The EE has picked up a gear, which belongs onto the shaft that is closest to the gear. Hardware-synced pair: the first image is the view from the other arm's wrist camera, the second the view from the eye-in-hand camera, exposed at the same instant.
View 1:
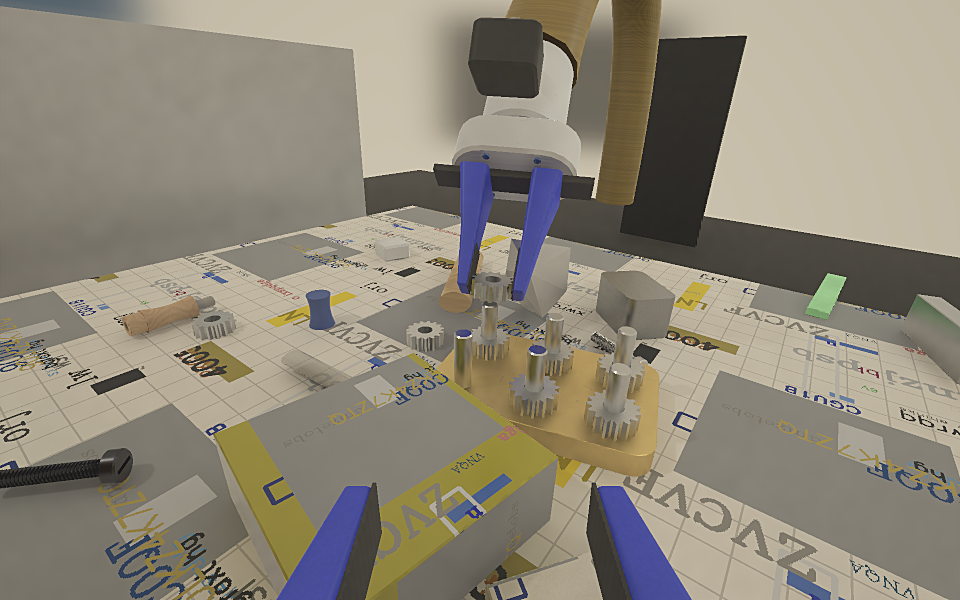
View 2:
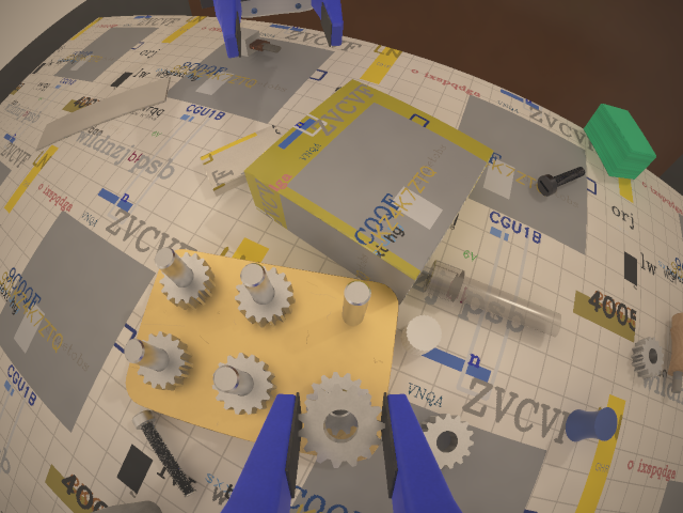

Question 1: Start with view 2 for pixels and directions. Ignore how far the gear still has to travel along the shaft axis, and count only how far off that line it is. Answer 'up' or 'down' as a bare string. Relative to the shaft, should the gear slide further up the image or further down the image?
up

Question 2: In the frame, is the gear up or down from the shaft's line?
It's down from the line in the frame.

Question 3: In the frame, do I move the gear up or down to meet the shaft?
up

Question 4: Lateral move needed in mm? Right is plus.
-0.6 mm

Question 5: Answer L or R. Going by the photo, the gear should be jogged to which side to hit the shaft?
L

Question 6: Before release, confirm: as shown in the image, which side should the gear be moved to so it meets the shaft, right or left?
Left

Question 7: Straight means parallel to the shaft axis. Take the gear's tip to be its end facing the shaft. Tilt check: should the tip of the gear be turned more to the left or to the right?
left
